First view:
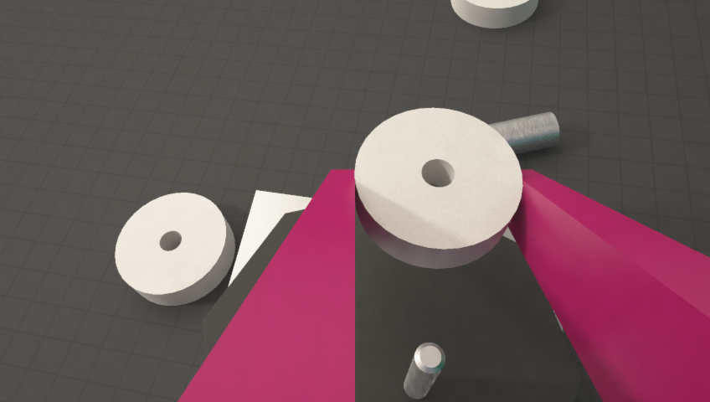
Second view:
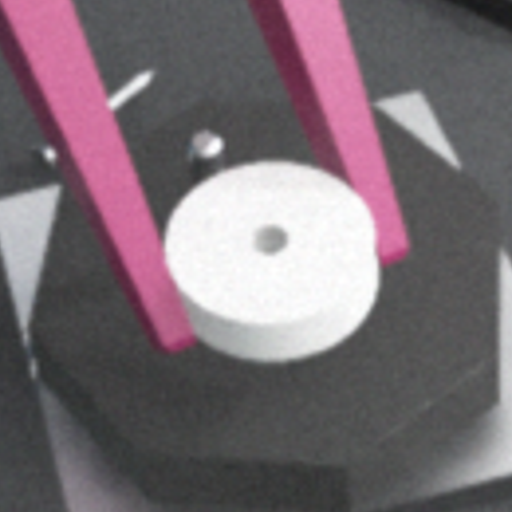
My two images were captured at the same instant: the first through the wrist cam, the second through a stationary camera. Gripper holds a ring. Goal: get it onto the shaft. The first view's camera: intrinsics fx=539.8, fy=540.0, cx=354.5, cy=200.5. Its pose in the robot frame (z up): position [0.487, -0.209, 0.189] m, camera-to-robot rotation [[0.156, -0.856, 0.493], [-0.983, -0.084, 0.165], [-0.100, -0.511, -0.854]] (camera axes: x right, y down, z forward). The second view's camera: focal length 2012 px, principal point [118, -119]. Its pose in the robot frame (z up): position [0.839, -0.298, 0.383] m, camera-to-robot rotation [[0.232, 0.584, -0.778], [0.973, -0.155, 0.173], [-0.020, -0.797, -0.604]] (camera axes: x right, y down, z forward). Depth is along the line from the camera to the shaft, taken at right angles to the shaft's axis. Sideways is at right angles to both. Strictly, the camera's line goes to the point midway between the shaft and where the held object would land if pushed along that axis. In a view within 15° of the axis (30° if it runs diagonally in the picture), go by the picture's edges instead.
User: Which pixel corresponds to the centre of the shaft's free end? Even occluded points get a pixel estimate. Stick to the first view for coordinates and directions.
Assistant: [430, 356]
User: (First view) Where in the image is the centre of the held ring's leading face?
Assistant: [432, 197]
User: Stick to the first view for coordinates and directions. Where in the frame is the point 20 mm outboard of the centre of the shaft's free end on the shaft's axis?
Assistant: [442, 332]
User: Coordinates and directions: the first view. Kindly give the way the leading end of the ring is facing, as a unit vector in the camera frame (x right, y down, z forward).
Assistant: [0.00, 0.50, 0.87]
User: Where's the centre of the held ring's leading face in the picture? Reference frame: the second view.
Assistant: [273, 278]
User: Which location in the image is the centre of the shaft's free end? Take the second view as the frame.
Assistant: [203, 140]
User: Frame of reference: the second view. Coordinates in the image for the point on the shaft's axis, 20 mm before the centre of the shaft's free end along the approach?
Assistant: [195, 77]
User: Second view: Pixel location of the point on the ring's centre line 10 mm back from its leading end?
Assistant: [270, 246]
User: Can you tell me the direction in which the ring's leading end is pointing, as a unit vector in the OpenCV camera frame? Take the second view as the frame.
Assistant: [0.12, 0.78, 0.62]
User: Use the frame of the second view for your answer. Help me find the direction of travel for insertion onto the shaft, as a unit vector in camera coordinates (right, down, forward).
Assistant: [0.12, 0.78, 0.62]
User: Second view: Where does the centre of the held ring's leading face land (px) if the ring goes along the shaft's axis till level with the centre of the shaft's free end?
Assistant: [273, 278]
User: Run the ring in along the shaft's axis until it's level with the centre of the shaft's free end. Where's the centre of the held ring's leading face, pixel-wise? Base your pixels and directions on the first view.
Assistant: [432, 197]
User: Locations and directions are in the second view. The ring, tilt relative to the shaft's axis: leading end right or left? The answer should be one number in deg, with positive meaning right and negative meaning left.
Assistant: 0
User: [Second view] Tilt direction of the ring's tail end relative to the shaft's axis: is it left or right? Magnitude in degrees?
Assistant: 0 deg
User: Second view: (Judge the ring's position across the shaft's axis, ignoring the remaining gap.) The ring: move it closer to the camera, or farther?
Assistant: Farther
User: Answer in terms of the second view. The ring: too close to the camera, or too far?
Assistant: Too close
